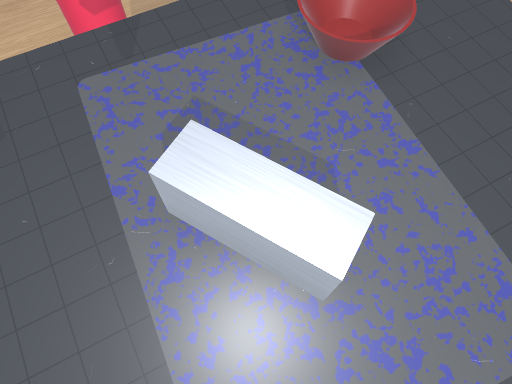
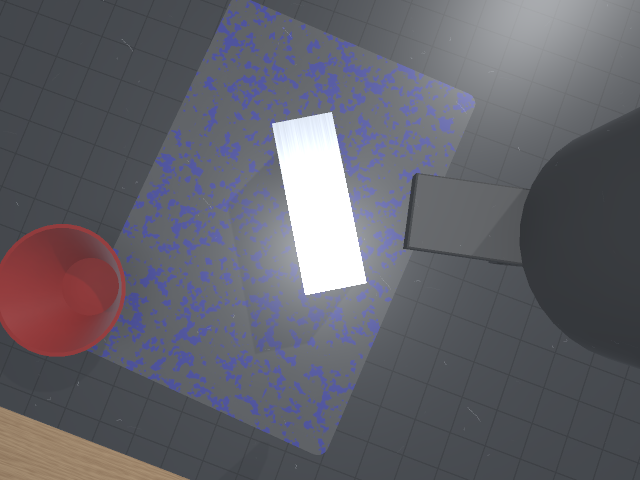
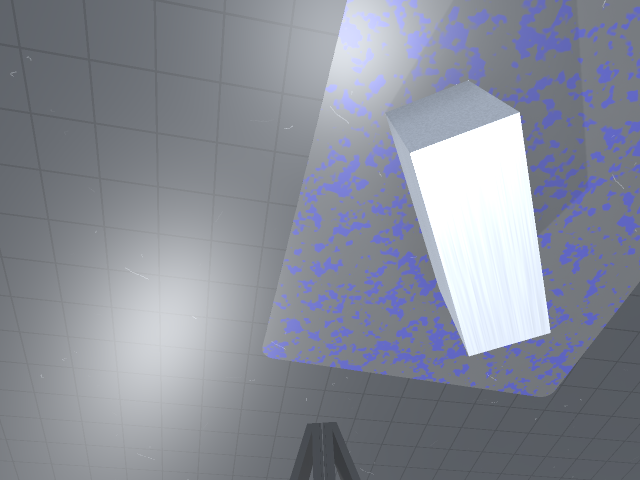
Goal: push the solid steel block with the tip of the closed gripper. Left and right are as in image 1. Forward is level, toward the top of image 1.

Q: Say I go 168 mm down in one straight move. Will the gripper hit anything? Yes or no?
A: No
